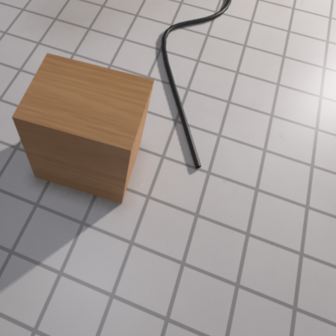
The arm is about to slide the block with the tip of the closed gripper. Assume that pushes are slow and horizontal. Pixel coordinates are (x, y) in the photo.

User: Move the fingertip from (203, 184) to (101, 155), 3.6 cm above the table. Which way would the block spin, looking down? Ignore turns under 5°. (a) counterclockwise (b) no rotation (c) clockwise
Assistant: c
